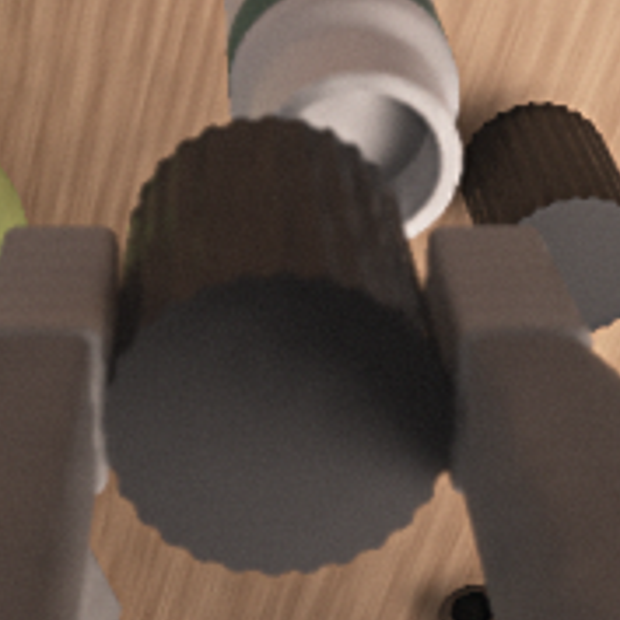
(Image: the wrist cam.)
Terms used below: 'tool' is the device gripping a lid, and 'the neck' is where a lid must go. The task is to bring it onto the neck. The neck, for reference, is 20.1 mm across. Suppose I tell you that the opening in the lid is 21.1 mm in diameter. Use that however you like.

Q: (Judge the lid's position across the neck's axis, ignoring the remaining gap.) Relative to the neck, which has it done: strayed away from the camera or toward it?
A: away

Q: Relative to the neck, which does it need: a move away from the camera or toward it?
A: toward

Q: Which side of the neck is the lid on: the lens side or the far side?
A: the far side

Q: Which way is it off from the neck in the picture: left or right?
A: Left

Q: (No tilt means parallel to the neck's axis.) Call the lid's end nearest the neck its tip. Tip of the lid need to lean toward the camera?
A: Yes
